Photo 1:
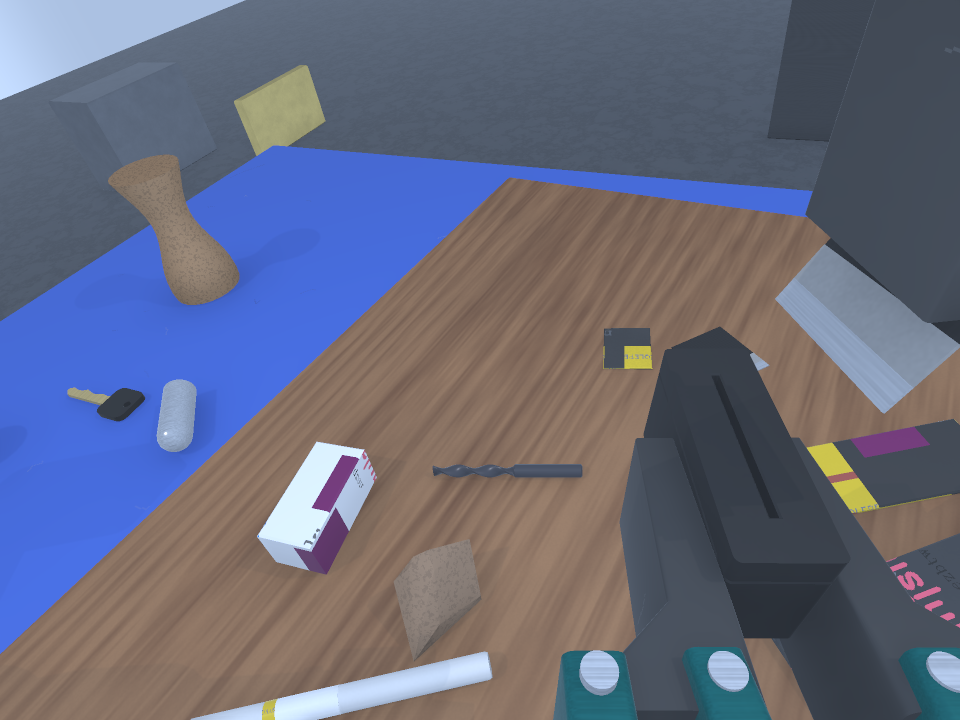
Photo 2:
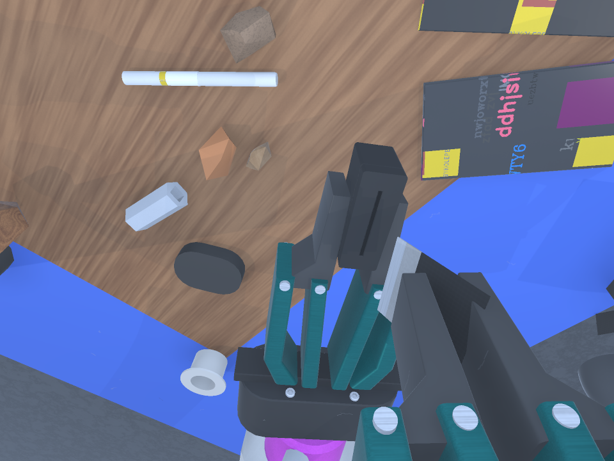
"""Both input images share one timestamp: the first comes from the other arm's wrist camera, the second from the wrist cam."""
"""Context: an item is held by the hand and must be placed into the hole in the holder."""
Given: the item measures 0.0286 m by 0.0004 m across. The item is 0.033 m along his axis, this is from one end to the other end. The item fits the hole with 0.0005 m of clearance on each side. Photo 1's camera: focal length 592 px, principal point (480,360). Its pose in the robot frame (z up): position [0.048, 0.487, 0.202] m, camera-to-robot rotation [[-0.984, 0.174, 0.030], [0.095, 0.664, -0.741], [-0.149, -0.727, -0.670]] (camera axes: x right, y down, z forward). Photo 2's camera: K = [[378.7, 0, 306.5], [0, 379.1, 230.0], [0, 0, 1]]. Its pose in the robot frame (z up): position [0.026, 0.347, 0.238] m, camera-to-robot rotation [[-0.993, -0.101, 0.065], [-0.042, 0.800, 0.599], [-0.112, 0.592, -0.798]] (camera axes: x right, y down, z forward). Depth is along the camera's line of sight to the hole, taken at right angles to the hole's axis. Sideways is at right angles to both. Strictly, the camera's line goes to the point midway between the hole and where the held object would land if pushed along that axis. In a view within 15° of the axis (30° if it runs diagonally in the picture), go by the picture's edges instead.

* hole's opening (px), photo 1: (742,437)
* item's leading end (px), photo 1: (821,347)
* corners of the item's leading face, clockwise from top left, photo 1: (777,301), (779,302), (880,409), (877,408)
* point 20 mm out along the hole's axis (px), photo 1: (782,342)
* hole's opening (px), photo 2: (370,225)
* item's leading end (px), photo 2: (387,275)
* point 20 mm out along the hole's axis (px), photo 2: (379,261)
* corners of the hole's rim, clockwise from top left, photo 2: (378,191), (382,191), (362,256), (359,255)
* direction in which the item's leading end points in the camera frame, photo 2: [-0.53, -0.44, 0.72]
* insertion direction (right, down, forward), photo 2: [-0.02, -0.60, 0.80]
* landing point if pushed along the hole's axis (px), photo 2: (375,234)
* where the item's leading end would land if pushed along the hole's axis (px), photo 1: (768,454)
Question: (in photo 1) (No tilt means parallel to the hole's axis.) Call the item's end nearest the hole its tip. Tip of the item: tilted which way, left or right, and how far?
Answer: 19° to the left
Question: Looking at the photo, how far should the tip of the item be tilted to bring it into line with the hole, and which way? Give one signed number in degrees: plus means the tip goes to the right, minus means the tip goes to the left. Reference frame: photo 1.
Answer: 19°
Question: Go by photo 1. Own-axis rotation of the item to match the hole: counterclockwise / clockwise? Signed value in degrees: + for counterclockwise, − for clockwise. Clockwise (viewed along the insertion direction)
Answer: 3
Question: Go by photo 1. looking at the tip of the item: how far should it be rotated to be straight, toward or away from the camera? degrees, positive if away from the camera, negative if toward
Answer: +25°
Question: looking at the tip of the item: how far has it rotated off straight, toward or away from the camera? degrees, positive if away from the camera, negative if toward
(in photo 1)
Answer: -25°
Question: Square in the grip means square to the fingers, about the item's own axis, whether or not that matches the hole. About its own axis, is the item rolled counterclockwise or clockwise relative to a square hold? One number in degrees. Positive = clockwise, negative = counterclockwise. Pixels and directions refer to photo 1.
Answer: 9
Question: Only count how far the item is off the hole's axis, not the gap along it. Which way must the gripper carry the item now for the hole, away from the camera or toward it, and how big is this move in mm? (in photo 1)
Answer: Away from the camera, 1.2 mm.
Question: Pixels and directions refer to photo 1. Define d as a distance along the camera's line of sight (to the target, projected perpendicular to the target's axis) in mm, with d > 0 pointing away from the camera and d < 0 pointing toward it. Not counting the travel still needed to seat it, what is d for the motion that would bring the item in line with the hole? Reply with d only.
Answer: 1.2
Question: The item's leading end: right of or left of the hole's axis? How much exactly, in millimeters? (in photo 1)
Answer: 4.5 mm right
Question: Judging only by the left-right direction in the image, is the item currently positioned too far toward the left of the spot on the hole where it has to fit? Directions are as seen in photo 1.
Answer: No
